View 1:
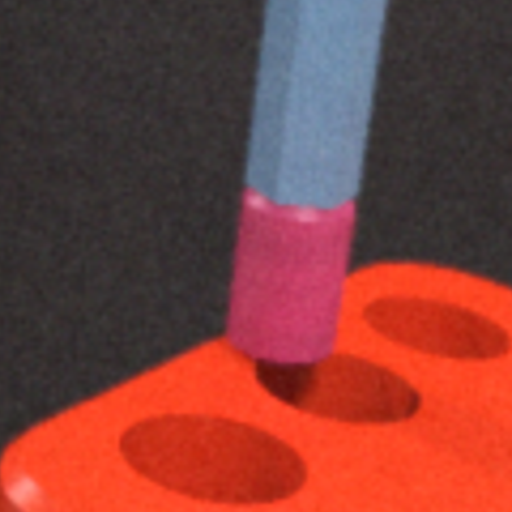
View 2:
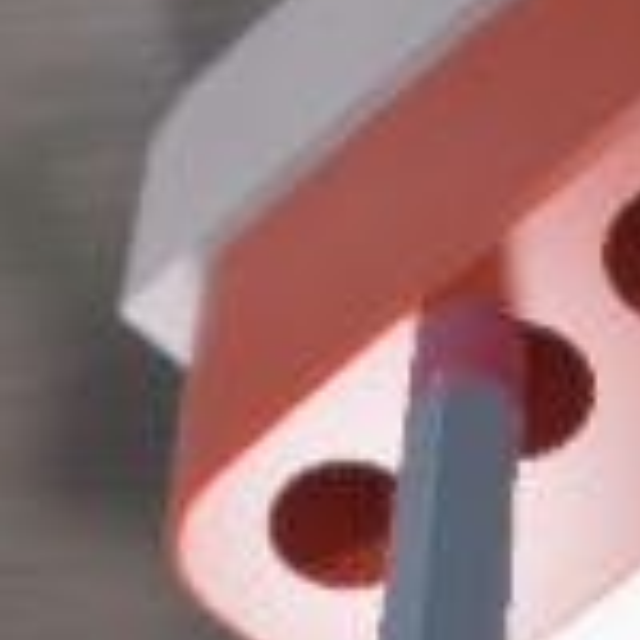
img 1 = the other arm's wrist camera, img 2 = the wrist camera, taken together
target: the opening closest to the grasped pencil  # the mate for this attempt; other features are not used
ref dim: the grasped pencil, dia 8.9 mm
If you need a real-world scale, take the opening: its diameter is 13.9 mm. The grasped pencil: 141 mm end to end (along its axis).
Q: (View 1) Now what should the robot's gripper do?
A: Tilt the grasped pencil's rear end 4 deg right, pivoting on its leading end. Move the grasped pencil 5 mm right and 4 mm towards the camera. Then push it straight in.
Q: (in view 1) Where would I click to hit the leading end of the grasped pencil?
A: (279,350)
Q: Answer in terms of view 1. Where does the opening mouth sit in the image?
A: (337,385)
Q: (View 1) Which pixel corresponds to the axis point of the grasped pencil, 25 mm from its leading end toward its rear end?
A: (319,56)
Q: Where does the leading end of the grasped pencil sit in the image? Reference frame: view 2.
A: (469,339)
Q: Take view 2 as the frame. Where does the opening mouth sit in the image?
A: (512,392)
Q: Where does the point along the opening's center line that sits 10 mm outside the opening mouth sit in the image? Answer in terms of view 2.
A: (517,453)
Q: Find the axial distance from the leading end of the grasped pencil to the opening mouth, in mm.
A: 0 mm
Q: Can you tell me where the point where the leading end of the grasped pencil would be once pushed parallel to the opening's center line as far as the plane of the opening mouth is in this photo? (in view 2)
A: (469,337)
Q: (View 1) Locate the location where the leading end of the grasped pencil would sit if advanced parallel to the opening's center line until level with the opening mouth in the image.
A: (278,354)
